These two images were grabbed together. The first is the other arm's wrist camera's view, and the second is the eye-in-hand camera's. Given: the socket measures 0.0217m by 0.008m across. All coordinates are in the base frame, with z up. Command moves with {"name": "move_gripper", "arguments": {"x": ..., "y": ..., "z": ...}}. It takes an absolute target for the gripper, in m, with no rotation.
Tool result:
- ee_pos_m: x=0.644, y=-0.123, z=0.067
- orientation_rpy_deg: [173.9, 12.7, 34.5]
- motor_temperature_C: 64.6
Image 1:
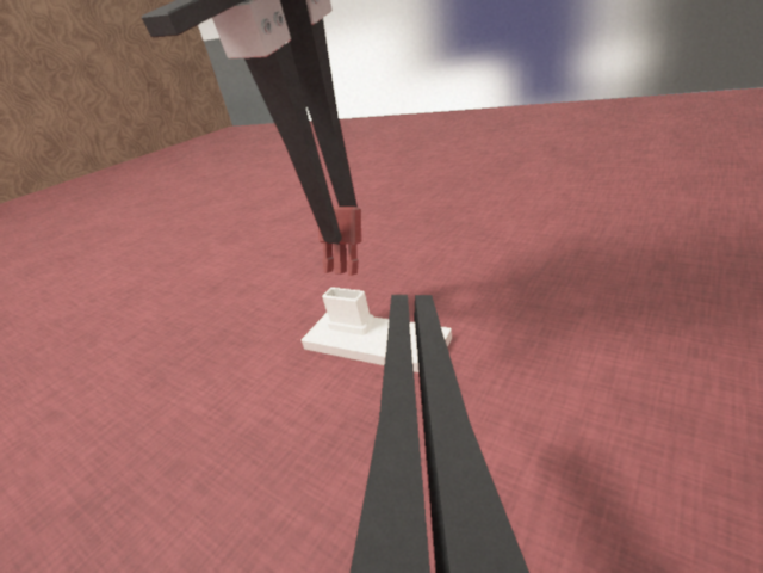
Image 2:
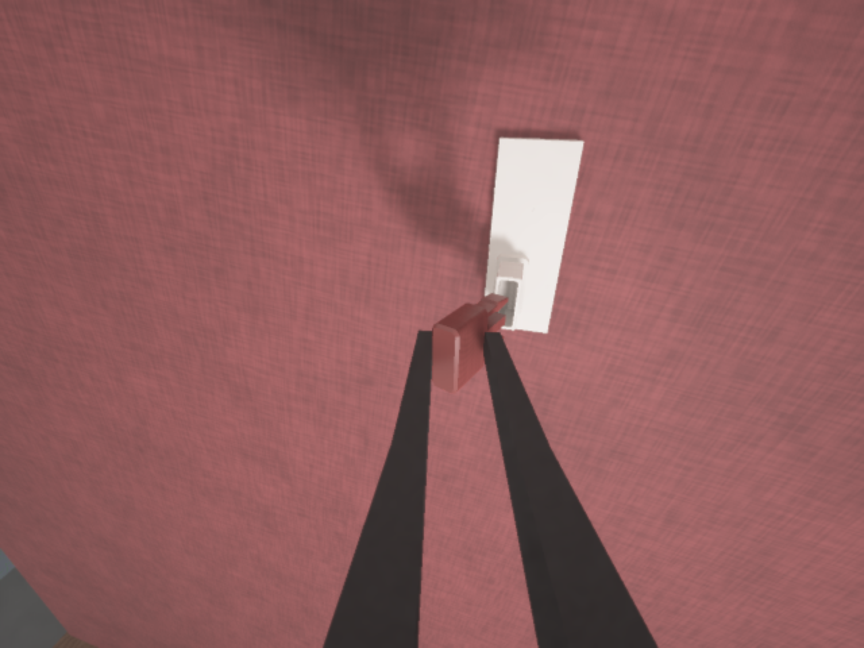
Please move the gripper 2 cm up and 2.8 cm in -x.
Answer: {"name": "move_gripper", "arguments": {"x": 0.616, "y": -0.123, "z": 0.087}}
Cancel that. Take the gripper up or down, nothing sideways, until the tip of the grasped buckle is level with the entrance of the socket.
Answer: {"name": "move_gripper", "arguments": {"x": 0.644, "y": -0.123, "z": 0.054}}
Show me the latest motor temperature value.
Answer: 64.6 C
